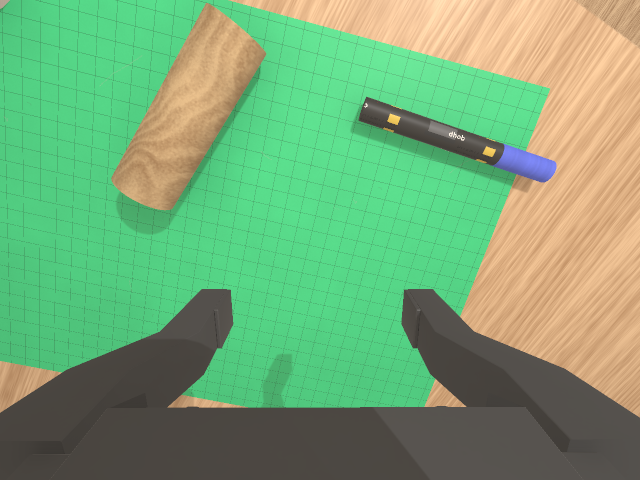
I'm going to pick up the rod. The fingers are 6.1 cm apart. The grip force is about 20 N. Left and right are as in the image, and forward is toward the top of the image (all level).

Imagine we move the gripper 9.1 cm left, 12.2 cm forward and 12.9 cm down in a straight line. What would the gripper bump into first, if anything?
The rod
